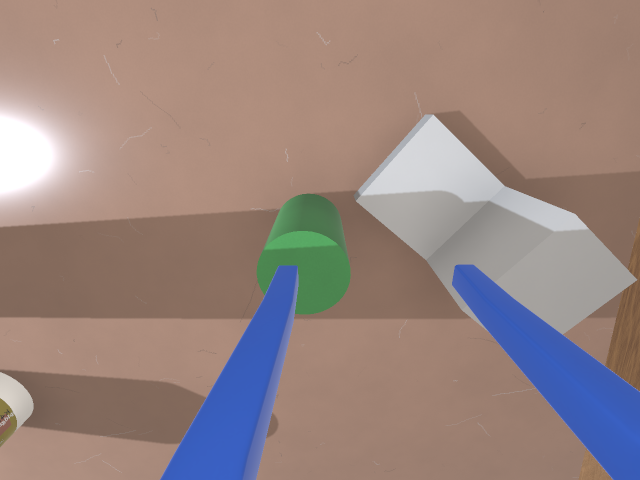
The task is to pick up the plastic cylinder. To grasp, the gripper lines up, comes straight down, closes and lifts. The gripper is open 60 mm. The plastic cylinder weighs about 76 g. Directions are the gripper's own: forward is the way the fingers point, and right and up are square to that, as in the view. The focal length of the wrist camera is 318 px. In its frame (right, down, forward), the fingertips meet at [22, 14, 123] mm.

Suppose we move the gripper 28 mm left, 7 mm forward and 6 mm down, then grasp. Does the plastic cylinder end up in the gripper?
No
